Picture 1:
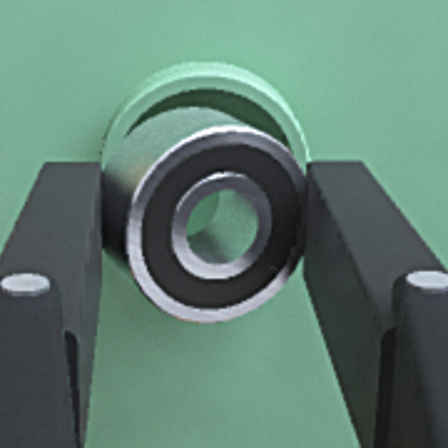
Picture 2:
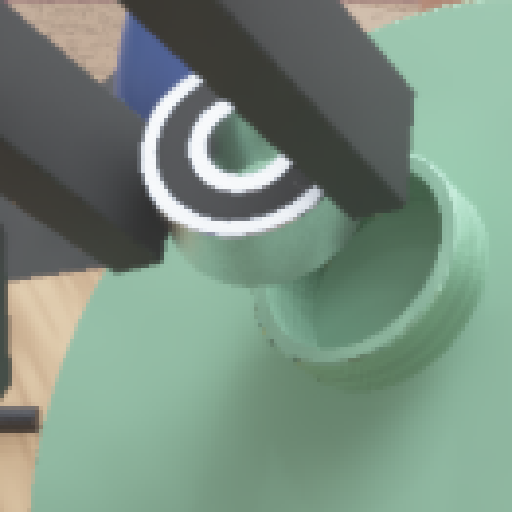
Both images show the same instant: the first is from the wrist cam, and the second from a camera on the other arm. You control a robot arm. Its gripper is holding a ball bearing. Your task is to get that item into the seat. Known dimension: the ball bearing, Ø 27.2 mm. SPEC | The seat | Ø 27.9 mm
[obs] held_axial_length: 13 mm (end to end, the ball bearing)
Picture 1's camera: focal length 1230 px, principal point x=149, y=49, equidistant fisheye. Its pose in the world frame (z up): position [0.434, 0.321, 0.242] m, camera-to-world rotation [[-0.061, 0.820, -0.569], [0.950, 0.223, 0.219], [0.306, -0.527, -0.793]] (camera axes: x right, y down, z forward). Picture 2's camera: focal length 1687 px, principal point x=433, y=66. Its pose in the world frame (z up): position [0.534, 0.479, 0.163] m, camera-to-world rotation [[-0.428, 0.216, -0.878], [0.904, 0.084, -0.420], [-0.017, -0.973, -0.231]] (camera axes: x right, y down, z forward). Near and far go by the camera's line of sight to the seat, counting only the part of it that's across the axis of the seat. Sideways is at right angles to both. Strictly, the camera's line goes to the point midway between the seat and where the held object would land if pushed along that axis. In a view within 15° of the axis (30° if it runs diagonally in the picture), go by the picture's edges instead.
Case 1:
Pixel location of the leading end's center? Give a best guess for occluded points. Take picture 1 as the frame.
x=185, y=201
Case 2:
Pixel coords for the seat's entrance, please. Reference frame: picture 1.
x=205, y=177
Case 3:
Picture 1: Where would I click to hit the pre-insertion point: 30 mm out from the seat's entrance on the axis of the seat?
x=215, y=241
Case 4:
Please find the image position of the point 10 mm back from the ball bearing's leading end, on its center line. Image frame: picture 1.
x=214, y=222
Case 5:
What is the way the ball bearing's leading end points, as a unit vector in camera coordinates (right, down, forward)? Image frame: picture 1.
[-0.36, -0.16, 0.92]
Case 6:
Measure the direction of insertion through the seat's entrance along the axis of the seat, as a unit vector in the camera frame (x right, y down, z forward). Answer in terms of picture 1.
[0.00, -0.18, 0.98]
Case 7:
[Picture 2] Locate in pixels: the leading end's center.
x=266, y=193
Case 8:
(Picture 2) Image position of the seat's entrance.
x=351, y=253
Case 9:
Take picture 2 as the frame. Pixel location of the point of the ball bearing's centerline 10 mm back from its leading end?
x=250, y=152
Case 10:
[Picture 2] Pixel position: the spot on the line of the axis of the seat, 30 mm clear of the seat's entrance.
x=229, y=143
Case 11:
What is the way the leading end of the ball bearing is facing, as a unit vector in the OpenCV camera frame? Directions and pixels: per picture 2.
[0.13, 0.58, 0.80]
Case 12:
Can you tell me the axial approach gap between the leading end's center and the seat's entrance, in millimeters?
16.3 mm
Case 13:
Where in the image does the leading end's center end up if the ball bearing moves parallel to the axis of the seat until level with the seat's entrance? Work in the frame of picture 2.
x=330, y=250
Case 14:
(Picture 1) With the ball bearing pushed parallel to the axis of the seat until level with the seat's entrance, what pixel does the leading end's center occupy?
x=182, y=169
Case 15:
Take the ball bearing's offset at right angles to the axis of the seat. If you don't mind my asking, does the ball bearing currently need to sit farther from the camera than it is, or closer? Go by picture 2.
closer
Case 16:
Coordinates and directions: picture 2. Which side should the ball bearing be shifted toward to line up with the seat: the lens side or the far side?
the lens side
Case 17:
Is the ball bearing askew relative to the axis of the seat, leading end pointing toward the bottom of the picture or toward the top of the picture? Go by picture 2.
down
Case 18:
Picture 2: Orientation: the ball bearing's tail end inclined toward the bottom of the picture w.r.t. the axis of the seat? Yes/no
no
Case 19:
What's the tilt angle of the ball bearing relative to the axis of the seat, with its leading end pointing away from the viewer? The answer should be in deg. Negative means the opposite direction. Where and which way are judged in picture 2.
15
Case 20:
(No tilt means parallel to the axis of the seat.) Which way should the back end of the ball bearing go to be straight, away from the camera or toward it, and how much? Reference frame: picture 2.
Away from the camera, 15 degrees.
